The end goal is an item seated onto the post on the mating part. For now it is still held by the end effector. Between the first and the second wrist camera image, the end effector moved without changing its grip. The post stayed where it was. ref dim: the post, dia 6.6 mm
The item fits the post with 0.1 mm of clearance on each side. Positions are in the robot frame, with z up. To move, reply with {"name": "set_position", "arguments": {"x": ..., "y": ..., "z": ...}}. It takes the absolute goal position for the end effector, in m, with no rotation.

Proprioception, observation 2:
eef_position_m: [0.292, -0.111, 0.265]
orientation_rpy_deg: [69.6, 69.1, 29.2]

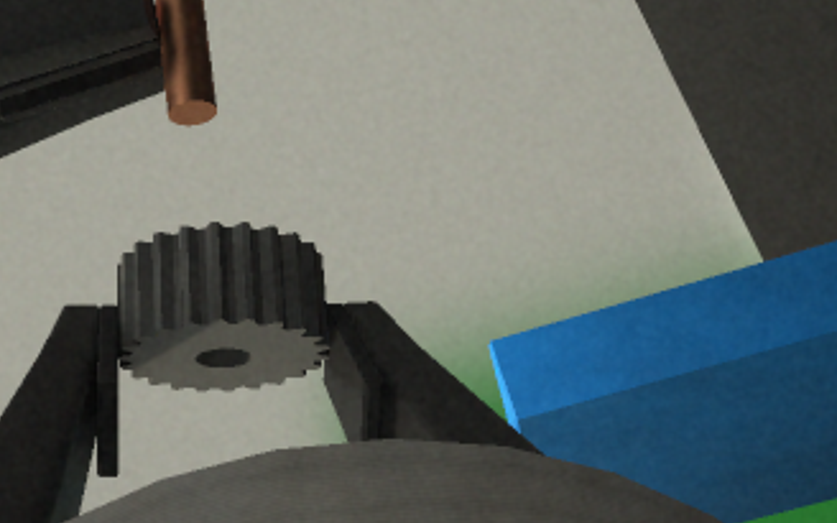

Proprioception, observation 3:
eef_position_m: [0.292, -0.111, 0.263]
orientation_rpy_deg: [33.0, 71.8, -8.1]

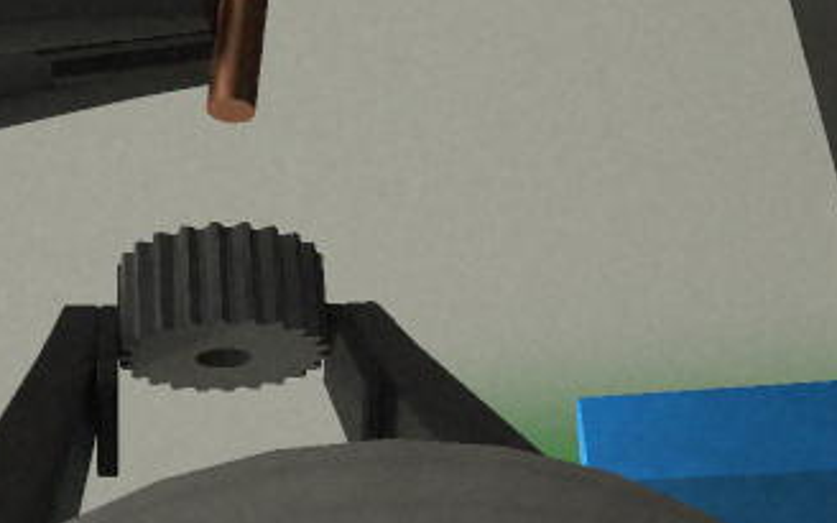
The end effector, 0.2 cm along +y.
{"name": "set_position", "arguments": {"x": 0.292, "y": -0.109, "z": 0.263}}

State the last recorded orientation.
[33.0, 71.8, -8.1]

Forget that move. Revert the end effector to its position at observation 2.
{"name": "set_position", "arguments": {"x": 0.292, "y": -0.111, "z": 0.265}}
